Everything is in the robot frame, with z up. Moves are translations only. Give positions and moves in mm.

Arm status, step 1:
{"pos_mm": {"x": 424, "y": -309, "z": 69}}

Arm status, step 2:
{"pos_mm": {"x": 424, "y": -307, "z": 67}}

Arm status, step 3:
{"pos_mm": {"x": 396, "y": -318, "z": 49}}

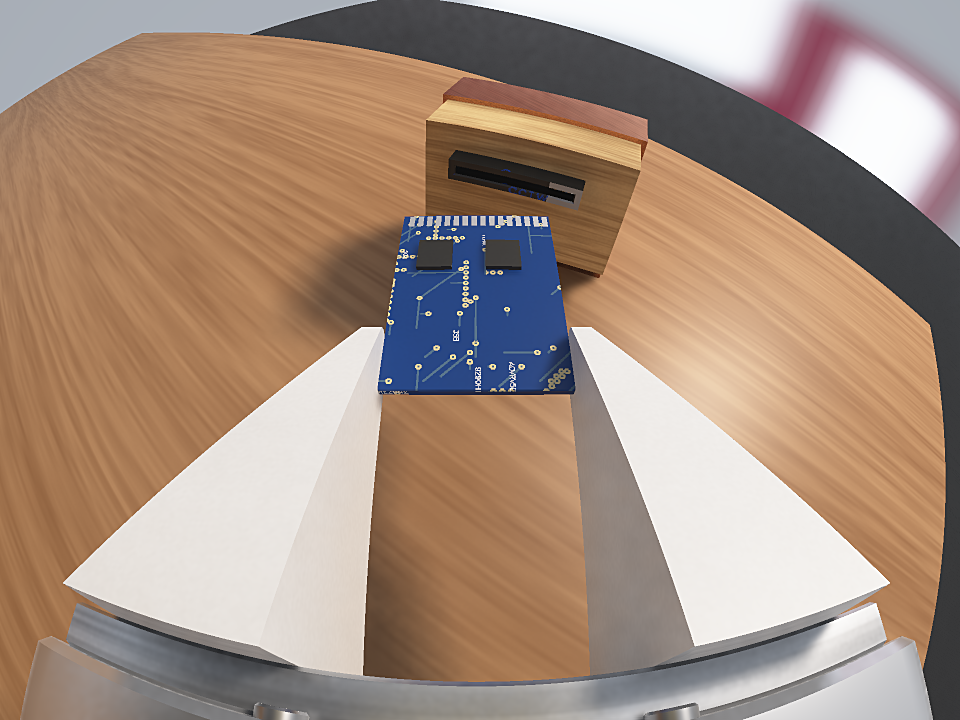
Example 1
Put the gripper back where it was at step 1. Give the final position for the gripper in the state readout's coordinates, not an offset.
{"x": 424, "y": -309, "z": 69}
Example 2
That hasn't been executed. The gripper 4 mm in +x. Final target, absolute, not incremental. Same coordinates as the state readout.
{"x": 400, "y": -318, "z": 49}
